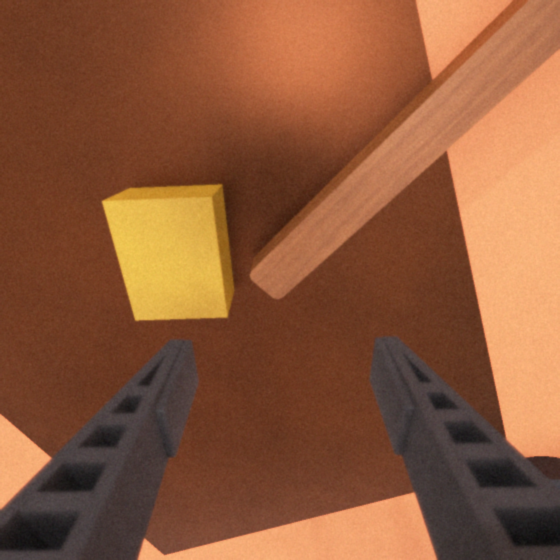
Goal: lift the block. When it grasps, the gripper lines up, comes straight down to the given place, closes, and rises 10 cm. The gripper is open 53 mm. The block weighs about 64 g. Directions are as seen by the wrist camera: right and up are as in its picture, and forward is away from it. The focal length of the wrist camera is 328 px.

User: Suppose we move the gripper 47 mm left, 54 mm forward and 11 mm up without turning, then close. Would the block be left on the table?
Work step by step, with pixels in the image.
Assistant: Open fingertips: (123, 308) and (237, 306)
Their height above the table: 31 mm
Way in: clear.
Between the pads: nothing. They close 4 mm short of it.
Answer: Yes.

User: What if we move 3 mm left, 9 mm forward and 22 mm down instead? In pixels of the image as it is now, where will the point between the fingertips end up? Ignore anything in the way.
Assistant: (273, 420)

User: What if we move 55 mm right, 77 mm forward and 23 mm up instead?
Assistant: (384, 282)

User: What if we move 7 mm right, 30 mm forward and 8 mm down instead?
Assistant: (300, 363)

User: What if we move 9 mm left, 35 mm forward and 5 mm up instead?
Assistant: (261, 326)

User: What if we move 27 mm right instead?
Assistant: (373, 359)

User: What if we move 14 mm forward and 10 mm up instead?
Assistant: (283, 320)

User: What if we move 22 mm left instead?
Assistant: (210, 359)
